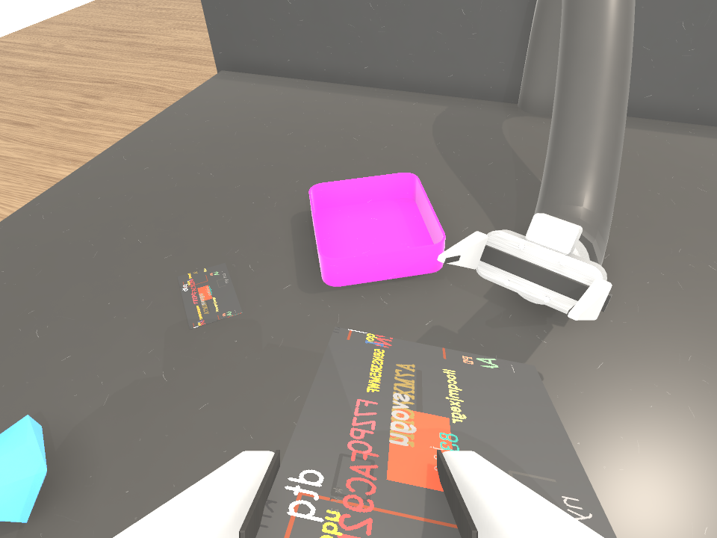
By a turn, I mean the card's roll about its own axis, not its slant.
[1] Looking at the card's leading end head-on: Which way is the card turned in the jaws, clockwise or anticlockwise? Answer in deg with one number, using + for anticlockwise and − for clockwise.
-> 9
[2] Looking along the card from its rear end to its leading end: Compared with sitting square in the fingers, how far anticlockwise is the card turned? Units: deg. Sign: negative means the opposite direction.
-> -9
